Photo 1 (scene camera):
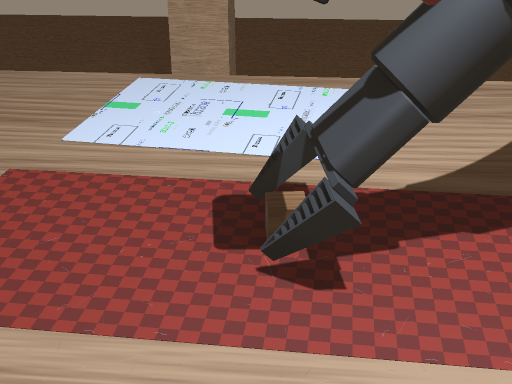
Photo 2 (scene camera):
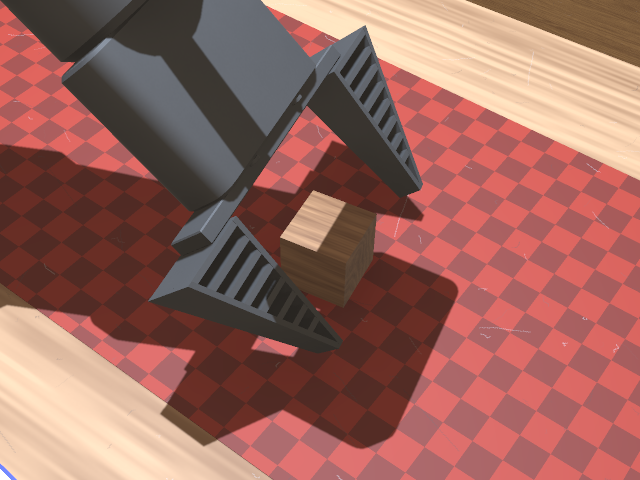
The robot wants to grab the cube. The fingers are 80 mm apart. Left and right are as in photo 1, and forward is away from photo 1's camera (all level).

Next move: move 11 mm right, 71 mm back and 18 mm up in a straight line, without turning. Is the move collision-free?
No
